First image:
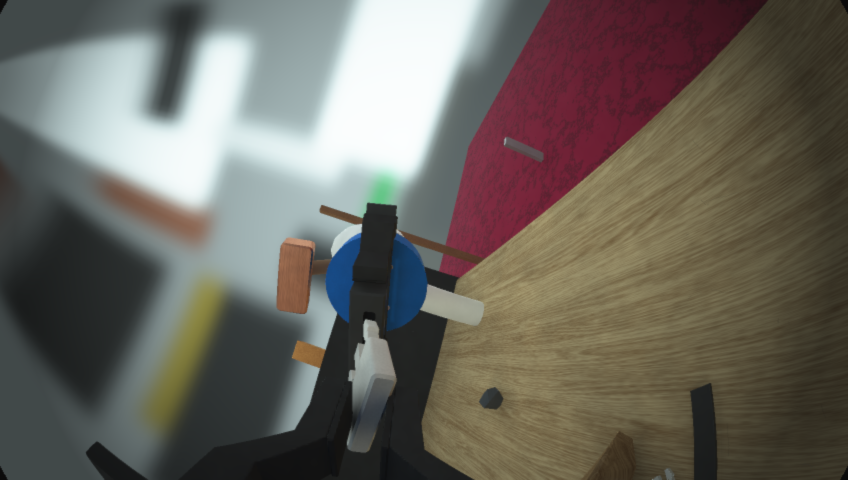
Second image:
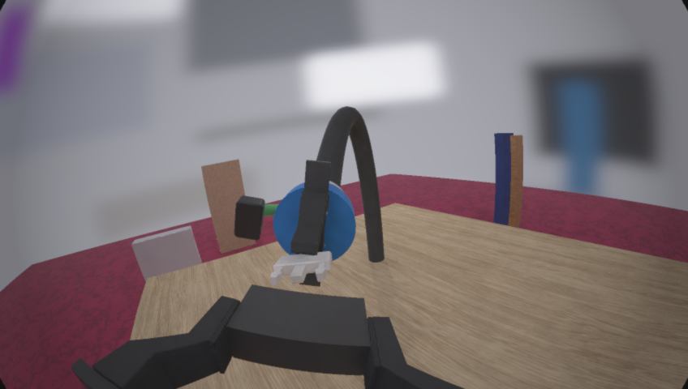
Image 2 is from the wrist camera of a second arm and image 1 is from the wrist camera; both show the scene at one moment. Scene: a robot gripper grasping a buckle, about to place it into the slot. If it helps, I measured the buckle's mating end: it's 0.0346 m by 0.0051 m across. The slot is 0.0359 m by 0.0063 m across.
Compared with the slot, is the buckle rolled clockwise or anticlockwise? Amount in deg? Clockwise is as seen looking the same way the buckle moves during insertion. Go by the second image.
Clockwise, 13 deg

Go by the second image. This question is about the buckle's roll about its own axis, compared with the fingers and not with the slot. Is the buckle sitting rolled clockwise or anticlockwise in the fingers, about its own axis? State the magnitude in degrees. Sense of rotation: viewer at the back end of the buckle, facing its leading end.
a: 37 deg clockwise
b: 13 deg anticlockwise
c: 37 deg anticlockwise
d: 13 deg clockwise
d

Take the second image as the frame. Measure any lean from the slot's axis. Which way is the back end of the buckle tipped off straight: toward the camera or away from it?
The back end is tipped away from the camera.

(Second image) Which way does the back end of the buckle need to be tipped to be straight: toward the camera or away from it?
The back end needs to be tipped toward the camera.

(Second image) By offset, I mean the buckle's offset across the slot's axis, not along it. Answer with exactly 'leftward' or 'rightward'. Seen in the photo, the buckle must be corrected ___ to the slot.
rightward

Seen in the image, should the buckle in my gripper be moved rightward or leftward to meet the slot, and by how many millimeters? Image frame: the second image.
Rightward, 10.6 mm
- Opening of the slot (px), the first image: (368, 341)
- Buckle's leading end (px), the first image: (361, 349)
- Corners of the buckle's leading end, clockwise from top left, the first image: (365, 319), (376, 321), (359, 377), (348, 375)
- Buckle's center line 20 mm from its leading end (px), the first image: (364, 377)
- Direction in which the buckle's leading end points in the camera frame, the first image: [-0.23, -0.21, 0.95]
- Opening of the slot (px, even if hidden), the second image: (309, 309)
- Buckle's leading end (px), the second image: (296, 279)
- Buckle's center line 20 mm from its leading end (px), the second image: (301, 268)
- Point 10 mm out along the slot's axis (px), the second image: (311, 298)
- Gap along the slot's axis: 25.3 mm
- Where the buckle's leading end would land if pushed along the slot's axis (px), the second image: (287, 305)
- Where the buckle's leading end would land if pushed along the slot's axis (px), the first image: (367, 324)
